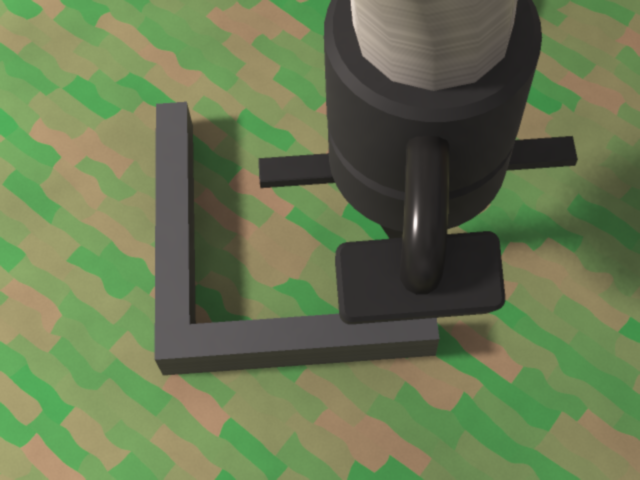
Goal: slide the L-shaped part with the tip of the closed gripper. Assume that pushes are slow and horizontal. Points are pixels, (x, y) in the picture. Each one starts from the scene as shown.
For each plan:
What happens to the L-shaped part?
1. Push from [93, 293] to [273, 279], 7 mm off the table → It slides along with almost no turn.
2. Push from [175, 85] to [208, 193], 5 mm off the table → It slides along with almost no turn.
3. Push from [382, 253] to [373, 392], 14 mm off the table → It slides, and turns clockwise by about 20° (seen from above).
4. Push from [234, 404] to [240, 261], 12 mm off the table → It slides along with almost no turn.
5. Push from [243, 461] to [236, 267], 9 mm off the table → It slides along with almost no turn.
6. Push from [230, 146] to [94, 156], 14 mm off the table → It slides, and turns counterclockwise by about 30° (seen from above).
